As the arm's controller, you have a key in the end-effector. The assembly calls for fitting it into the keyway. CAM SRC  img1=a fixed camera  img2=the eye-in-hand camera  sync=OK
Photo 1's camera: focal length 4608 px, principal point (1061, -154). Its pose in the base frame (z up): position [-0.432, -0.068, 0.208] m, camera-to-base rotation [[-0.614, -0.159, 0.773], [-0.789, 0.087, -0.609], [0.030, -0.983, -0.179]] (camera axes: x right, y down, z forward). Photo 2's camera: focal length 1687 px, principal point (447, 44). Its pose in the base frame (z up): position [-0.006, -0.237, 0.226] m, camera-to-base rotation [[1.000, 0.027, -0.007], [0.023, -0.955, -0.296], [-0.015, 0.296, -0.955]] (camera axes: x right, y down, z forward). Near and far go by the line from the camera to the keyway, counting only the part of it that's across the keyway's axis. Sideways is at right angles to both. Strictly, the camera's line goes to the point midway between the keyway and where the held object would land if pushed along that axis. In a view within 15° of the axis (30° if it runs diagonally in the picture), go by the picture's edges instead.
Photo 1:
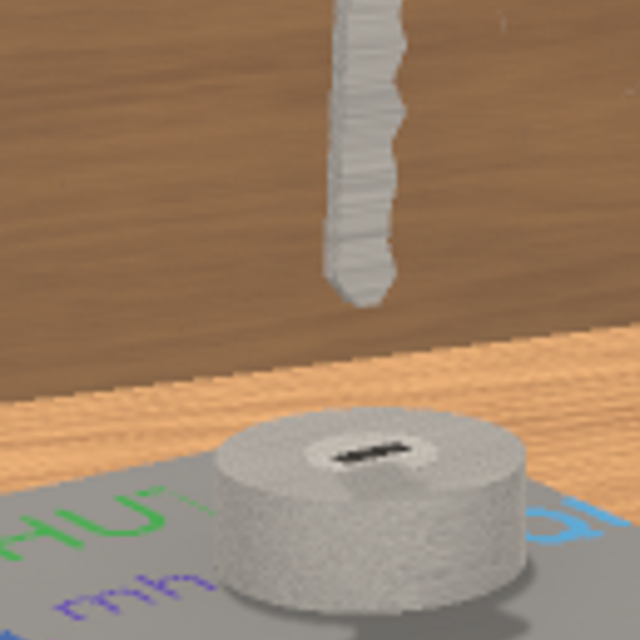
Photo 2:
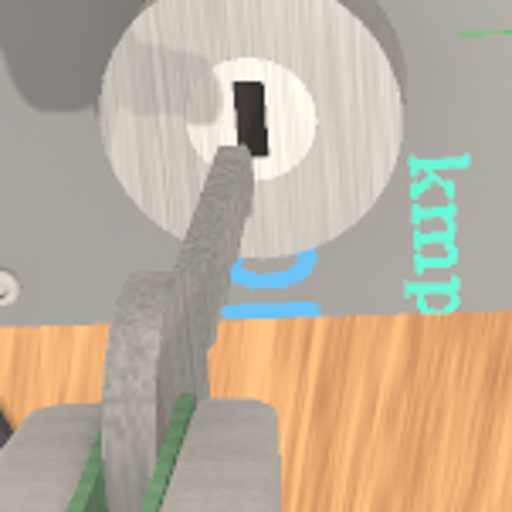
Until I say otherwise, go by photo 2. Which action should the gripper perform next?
Swing the key's back end 2° to the near side, pivoting on its tip. Shift the key 0.7 mm left and 0.9 mm to the far side. Then slide it straight in.
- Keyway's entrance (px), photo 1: (371, 453)
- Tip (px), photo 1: (361, 302)
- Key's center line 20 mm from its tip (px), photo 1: (369, 113)
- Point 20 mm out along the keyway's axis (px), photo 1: (371, 267)
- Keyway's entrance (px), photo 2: (251, 119)
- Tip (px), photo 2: (239, 170)
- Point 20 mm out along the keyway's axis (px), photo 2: (224, 191)
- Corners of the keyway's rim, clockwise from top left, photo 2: (232, 82), (263, 80), (269, 156), (238, 157)
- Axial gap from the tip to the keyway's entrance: 16.0 mm
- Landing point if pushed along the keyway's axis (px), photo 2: (260, 114)
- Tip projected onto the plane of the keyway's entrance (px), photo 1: (361, 452)
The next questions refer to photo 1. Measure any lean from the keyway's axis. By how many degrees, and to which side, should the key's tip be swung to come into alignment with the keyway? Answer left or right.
2 degrees, right
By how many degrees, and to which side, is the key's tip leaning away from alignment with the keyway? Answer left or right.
2 degrees, left
